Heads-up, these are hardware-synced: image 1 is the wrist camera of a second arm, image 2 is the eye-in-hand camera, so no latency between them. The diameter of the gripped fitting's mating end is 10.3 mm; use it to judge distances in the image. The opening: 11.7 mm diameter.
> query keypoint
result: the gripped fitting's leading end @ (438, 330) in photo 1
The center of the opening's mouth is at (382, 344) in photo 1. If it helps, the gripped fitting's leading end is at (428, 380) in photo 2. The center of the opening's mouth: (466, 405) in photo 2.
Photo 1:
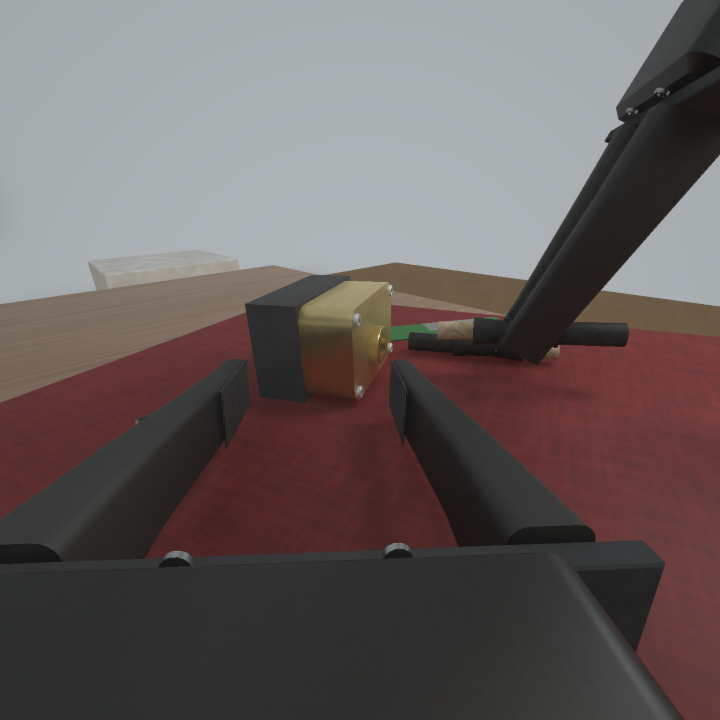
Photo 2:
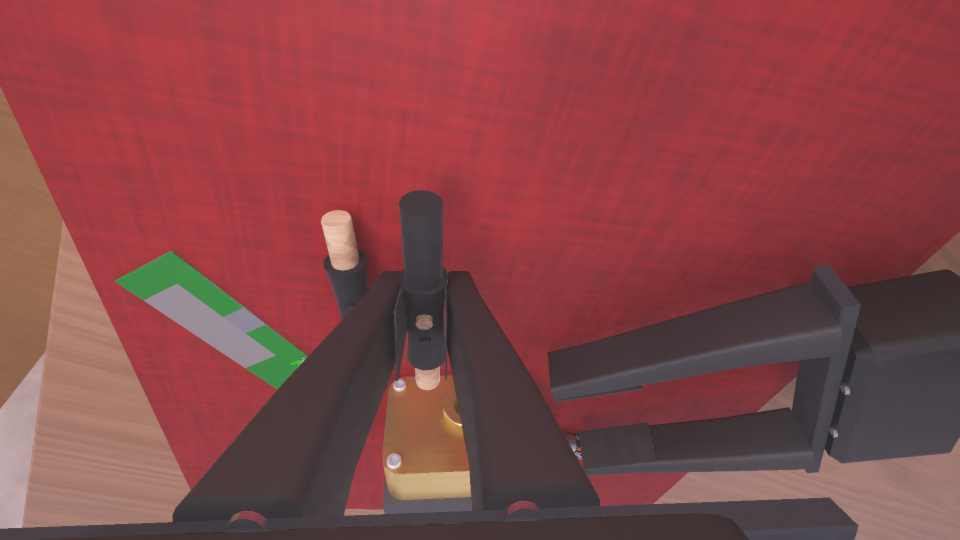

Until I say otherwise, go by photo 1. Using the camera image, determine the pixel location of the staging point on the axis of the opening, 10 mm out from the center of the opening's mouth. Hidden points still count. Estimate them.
(399, 346)
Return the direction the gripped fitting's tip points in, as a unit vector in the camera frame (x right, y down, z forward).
[-0.95, -0.05, 0.32]
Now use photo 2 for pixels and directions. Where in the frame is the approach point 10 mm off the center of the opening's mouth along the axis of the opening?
(466, 393)
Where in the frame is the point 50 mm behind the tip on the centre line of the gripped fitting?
(425, 303)
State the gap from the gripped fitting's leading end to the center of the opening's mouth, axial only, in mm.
29.2 mm
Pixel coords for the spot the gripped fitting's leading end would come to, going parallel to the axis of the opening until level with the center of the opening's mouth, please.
(429, 416)
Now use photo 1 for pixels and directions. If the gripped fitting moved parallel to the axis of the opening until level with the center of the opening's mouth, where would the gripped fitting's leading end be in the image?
(390, 326)
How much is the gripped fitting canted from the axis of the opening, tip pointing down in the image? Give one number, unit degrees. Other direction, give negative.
3
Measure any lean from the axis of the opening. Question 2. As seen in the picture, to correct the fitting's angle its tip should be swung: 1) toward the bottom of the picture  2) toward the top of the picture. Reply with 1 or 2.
2
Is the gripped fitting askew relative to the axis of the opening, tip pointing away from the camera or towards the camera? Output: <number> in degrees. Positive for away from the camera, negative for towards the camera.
1
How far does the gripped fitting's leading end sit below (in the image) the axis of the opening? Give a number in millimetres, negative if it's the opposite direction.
-10.9
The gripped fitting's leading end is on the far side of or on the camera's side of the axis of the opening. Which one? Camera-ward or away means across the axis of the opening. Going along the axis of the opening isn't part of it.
far side
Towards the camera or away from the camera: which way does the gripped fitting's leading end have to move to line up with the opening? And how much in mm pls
towards, 14.4 mm
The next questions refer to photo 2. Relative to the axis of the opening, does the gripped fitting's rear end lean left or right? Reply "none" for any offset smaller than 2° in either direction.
none
